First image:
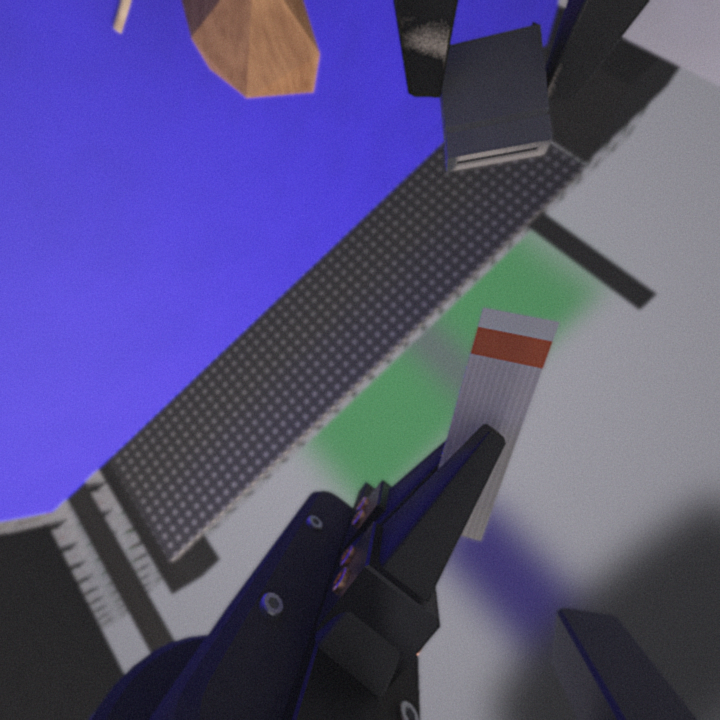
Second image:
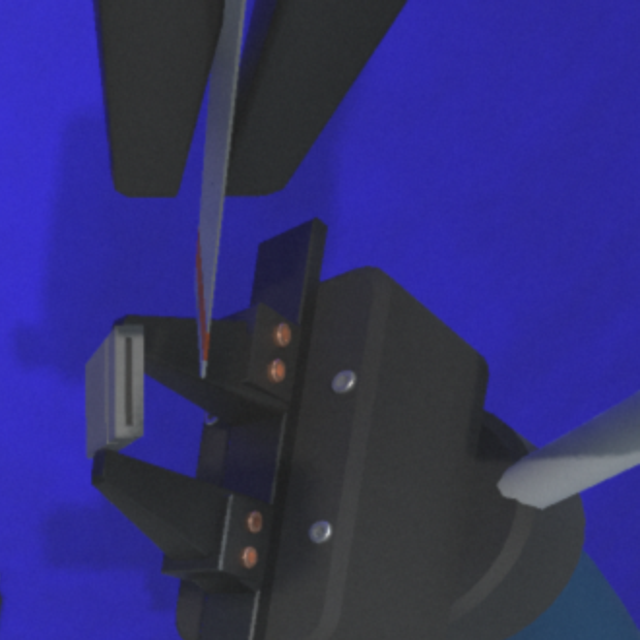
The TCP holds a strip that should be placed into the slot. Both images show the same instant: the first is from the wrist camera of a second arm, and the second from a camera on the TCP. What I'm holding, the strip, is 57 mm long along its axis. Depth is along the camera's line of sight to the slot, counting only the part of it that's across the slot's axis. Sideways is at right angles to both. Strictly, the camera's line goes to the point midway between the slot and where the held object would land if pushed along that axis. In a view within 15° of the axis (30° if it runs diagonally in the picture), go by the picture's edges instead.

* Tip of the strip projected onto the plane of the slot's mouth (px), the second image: (129, 391)
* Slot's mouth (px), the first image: (496, 156)
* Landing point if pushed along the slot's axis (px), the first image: (505, 154)
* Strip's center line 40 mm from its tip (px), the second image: (225, 40)
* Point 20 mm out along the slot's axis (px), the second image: (167, 345)

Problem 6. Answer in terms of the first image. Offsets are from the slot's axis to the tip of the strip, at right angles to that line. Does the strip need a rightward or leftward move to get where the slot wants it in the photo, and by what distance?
Leftward, 2 mm

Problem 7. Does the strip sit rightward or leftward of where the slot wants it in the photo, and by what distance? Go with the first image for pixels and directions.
Rightward, 2 mm

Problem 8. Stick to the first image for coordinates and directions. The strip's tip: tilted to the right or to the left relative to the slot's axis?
Right

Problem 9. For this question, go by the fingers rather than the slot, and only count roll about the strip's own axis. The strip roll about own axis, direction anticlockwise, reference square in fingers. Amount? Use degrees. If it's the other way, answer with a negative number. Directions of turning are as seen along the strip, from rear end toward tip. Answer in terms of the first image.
1.0
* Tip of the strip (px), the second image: (199, 328)
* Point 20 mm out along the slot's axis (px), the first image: (505, 254)
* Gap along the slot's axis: 33 mm
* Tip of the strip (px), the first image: (520, 314)
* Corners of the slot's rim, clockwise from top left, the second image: (126, 337), (132, 337), (132, 425), (126, 425)
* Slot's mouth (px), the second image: (129, 381)

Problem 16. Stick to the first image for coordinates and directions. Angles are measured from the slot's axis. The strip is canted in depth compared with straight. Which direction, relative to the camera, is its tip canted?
Toward the camera
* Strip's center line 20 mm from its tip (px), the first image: (492, 403)

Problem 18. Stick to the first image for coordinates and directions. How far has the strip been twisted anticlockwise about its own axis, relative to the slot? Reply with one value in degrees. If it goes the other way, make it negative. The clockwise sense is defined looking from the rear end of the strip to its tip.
0.6
